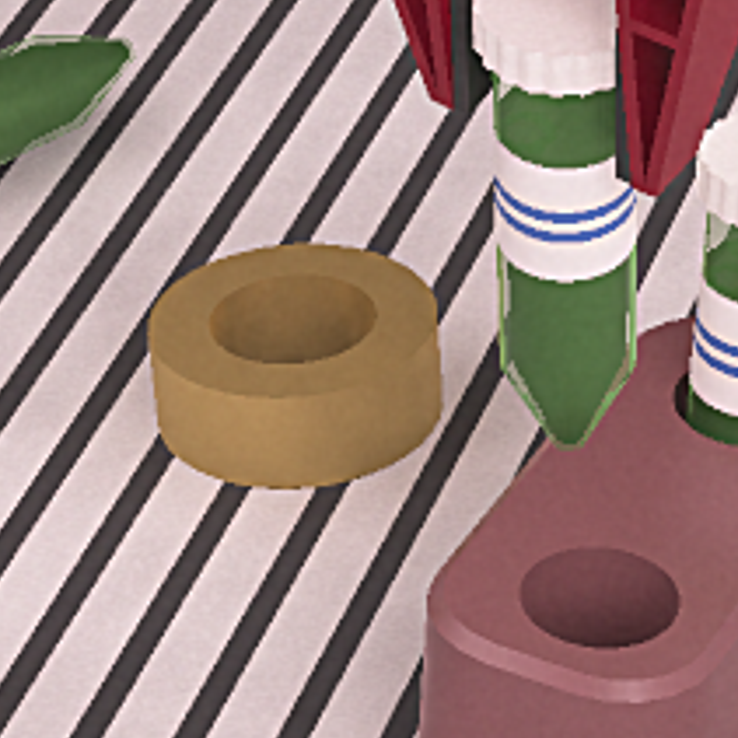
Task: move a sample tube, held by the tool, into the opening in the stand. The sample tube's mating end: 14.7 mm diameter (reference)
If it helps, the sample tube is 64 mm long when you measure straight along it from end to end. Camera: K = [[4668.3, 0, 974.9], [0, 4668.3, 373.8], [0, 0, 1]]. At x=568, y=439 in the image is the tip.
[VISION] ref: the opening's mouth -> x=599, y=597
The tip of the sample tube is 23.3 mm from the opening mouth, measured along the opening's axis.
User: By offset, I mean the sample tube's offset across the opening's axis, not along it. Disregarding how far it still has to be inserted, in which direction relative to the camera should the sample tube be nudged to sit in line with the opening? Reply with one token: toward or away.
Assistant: away

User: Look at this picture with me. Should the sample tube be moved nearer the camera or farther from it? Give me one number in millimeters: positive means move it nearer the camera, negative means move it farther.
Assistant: -2 mm

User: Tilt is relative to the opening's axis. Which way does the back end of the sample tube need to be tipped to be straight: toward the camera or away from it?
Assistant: The back end needs to be tipped away from the camera.

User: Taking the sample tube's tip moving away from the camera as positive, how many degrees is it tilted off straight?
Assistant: 10°

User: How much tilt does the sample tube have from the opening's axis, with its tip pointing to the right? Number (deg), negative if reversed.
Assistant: +4

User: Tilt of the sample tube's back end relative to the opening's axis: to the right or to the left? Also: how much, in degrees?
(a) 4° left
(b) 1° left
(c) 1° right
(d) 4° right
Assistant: a
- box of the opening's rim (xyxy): [519, 547, 680, 648]
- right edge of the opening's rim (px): x=680, y=604
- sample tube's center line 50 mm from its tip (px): x=564, y=103
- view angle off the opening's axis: 51°
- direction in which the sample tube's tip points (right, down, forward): [-0.05, 0.70, 0.71]
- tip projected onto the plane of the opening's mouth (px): x=554, y=604
